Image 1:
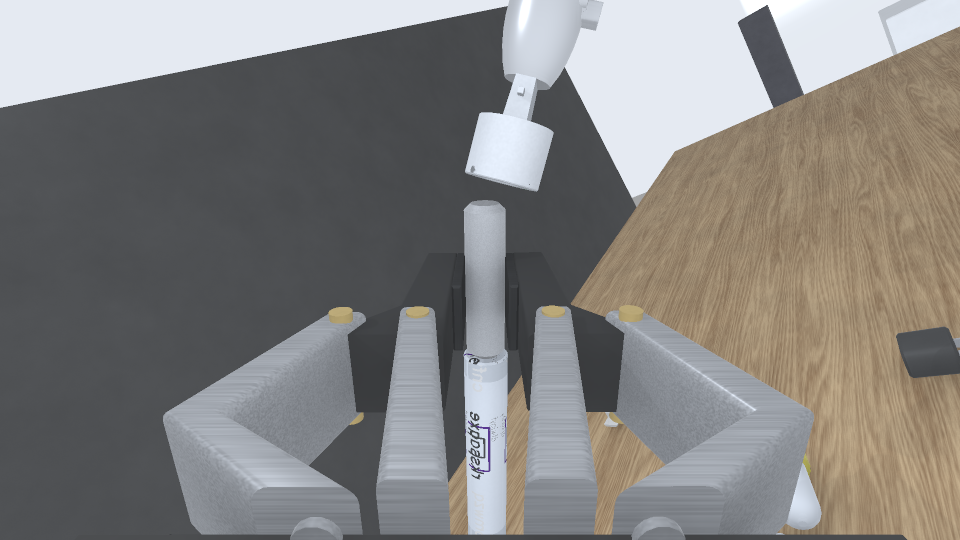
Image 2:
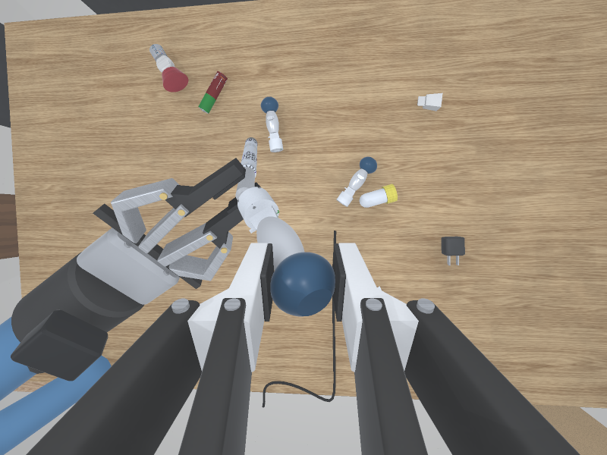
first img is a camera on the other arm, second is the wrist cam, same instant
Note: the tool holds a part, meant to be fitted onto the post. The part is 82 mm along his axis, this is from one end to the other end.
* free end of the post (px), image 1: (484, 203)
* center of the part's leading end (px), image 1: (501, 182)
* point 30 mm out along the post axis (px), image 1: (483, 85)
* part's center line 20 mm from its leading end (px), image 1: (520, 109)
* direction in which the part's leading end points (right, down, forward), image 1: [-0.25, 0.96, 0.15]
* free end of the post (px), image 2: (244, 196)
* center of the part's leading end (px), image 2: (254, 202)
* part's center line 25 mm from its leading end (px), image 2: (267, 223)
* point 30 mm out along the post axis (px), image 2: (241, 219)
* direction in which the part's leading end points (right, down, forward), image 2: [-0.43, -0.55, 0.72]
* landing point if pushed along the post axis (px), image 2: (254, 198)
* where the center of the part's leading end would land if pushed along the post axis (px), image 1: (501, 200)
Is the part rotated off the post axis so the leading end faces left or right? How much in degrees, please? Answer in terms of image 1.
left, 15°
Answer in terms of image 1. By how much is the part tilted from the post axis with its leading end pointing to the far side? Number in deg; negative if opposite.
-11
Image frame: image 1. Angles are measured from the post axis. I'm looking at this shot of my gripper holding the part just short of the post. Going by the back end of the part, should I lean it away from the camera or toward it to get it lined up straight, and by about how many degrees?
Toward the camera, 11°
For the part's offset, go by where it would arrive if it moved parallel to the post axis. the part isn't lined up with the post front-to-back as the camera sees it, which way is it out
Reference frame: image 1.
back, away from the camera
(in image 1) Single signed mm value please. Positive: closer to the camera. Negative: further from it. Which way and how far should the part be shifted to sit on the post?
4
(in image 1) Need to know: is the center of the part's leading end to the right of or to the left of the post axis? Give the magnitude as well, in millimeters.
right, 5 mm
